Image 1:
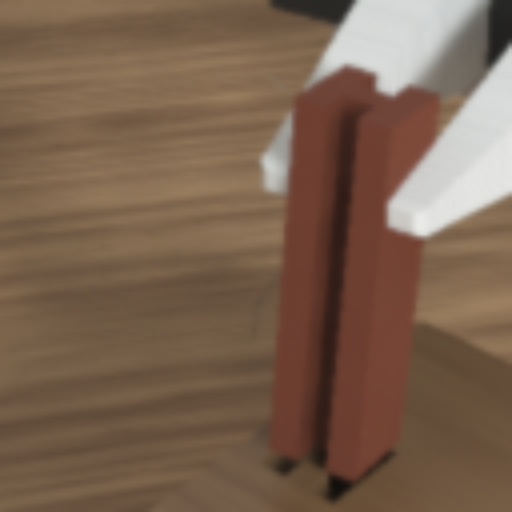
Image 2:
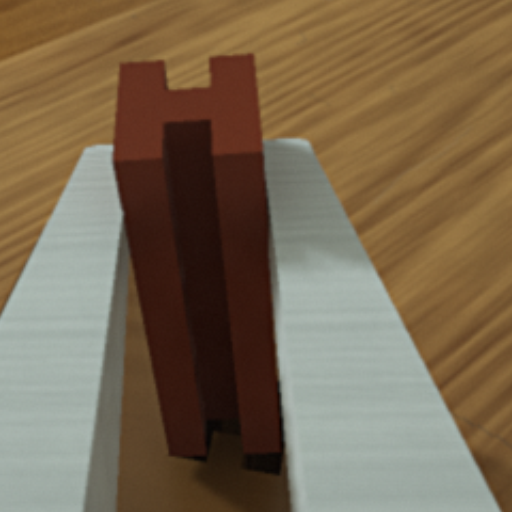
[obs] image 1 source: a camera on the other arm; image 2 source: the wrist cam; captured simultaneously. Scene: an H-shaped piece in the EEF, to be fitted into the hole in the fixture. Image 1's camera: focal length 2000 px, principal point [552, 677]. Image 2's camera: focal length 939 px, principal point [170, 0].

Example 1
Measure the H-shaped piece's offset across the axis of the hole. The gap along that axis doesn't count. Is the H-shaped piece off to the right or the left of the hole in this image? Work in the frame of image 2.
The left

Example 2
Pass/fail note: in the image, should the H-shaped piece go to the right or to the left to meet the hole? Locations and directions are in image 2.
To the right

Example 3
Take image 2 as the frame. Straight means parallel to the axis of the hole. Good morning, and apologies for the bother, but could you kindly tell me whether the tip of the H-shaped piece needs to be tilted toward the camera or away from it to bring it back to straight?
Toward

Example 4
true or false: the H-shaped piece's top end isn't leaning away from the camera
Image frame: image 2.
true

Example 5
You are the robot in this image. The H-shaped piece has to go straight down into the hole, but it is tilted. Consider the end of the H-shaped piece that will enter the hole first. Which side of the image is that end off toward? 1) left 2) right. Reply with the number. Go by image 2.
2

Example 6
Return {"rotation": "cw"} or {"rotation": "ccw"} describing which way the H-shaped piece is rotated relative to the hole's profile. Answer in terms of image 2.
{"rotation": "ccw"}
